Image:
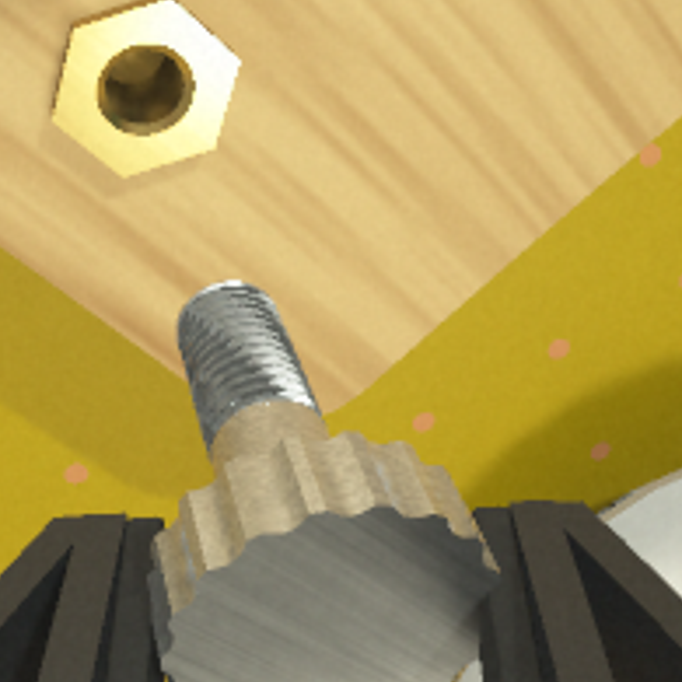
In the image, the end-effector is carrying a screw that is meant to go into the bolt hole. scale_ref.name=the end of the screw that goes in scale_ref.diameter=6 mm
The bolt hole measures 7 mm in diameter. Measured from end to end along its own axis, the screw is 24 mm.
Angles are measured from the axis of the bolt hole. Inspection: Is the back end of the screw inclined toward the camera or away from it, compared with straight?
The back end is inclined 3° away from the camera.

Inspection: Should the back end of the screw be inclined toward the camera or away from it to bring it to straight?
The back end should be inclined 3° toward the camera.

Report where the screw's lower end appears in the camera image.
(226, 323)

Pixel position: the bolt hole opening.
(145, 90)

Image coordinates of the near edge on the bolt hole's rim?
(132, 55)

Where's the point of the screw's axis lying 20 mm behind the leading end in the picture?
(312, 572)

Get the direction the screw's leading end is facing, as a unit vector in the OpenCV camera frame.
[-0.25, -0.71, 0.66]

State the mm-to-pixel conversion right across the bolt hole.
11.6

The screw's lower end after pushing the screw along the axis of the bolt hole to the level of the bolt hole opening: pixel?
(142, 93)

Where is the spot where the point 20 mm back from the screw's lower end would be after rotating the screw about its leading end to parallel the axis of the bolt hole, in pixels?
(310, 554)

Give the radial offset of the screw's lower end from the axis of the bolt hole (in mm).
0 mm
